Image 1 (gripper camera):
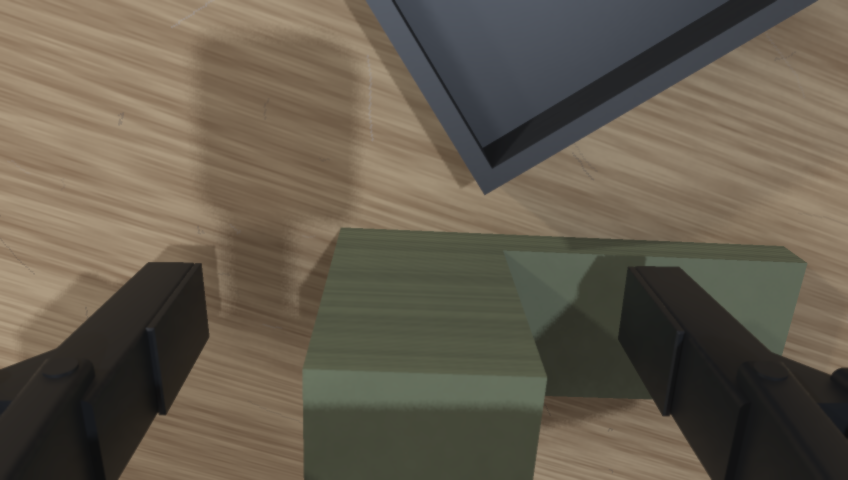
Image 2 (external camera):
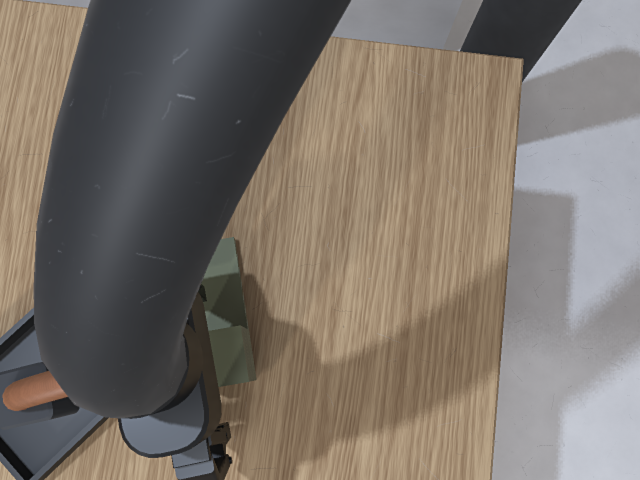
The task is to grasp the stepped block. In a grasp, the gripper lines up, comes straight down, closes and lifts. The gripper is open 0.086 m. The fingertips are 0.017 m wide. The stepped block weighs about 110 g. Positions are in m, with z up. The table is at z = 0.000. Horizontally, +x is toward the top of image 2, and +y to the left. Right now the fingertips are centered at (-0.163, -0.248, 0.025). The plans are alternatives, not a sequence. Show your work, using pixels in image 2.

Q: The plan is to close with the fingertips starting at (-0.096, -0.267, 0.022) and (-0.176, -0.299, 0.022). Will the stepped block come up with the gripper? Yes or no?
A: Open fingertips: (236, 270) and (278, 382)
Their height above the table: 0.022 m
Way in: clear.
The fingers overlap it by 0.039 m from their tips.
They meet a corner or a slope.
That's too steep for friction to hold.
Answer: No

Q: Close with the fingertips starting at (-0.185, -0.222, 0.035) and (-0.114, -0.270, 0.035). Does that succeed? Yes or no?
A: Open fingertips: (165, 395) and (237, 293)
Their height above the table: 0.035 m
Way in: clear.
The fingers overlap it by 0.028 m from their tips.
They meet a corner or a slope.
That's too steep for friction to hold.
Answer: No
